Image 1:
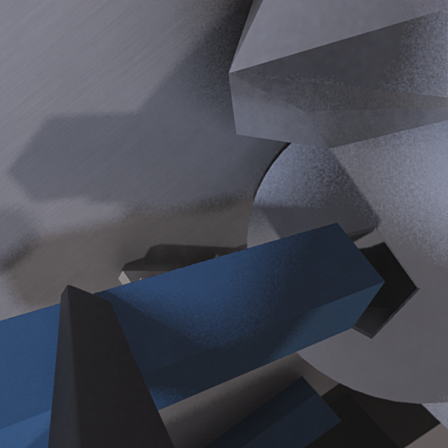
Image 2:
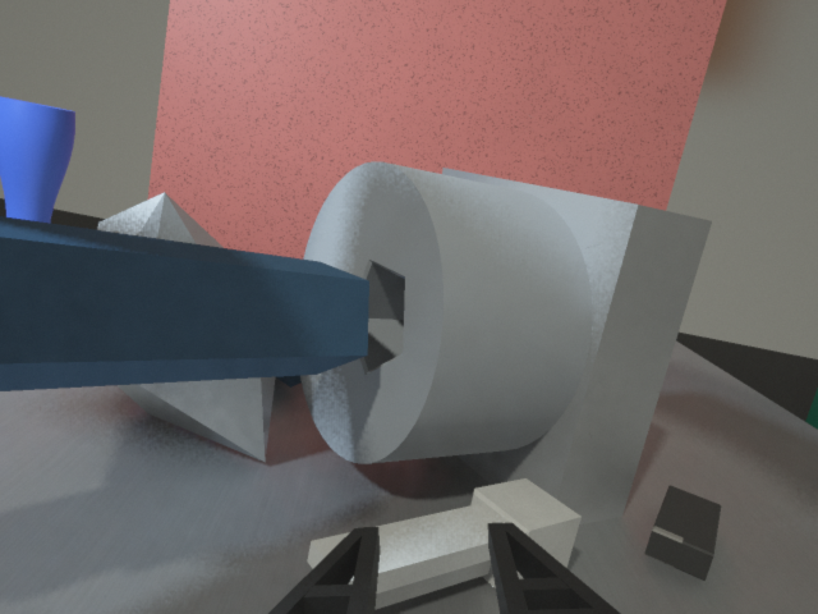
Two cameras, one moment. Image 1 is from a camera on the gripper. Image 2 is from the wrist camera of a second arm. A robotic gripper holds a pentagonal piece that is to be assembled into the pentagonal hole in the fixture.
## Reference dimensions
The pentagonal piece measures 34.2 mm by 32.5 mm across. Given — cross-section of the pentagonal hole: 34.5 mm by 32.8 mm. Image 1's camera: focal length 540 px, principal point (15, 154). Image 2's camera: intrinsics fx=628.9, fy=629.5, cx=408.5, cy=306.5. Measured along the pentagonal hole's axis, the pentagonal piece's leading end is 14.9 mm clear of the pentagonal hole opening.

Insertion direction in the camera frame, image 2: [0.84, 0.05, 0.55]
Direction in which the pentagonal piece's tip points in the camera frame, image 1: [0.90, -0.14, 0.42]
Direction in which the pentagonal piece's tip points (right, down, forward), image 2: [0.61, 0.05, 0.79]
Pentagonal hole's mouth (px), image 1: (354, 279)
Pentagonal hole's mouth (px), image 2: (376, 316)
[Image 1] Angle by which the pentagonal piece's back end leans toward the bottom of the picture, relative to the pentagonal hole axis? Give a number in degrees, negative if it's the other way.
+17.7
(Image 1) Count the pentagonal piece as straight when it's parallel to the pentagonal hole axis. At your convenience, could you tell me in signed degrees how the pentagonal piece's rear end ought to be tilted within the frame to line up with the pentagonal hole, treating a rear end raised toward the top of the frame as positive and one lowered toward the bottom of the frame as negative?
+17.7°
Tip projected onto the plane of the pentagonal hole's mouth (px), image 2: (375, 320)
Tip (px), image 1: (328, 272)
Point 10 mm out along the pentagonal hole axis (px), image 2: (347, 315)
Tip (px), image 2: (331, 317)
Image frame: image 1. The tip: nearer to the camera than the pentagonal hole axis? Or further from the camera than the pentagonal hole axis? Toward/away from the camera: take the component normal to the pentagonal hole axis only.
Further
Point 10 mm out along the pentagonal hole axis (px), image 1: (338, 277)
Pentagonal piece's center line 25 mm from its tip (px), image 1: (275, 291)
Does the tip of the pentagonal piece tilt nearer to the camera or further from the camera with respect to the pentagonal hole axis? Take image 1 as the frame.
Nearer
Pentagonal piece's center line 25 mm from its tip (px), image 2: (265, 314)
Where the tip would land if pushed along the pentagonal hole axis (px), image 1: (352, 275)
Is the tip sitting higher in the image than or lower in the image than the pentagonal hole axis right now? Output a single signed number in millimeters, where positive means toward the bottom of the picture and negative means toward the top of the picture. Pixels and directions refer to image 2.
+1
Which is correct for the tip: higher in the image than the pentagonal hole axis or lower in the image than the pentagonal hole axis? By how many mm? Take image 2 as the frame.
1 mm lower
